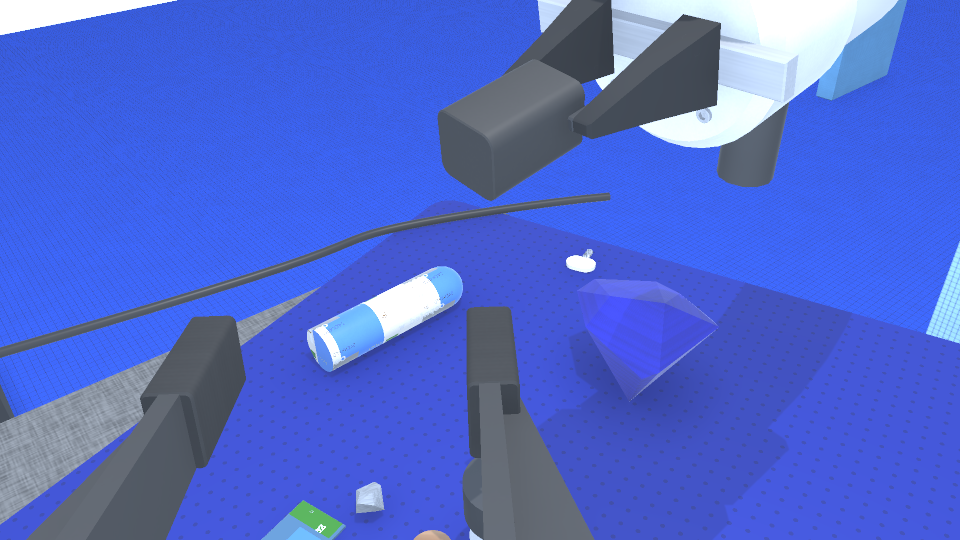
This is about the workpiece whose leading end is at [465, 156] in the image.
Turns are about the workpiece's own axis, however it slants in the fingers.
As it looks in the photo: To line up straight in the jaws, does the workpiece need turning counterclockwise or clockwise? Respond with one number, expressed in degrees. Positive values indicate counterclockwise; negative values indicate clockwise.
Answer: 8
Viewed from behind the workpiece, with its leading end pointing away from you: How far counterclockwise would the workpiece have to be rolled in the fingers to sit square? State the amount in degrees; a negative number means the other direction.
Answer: -8
